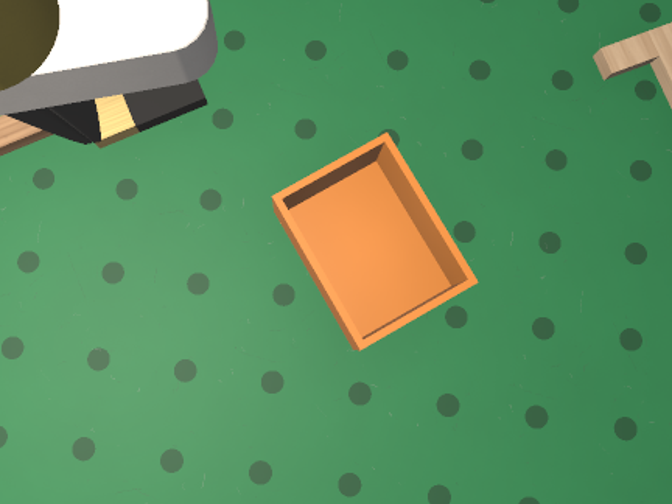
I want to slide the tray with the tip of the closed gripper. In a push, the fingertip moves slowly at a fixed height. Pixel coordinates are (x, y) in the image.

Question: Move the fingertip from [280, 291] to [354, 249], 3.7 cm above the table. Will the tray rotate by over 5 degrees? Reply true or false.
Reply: false

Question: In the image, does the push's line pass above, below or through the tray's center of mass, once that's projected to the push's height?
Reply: Through it

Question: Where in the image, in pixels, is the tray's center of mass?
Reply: [368, 245]

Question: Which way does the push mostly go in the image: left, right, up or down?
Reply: right
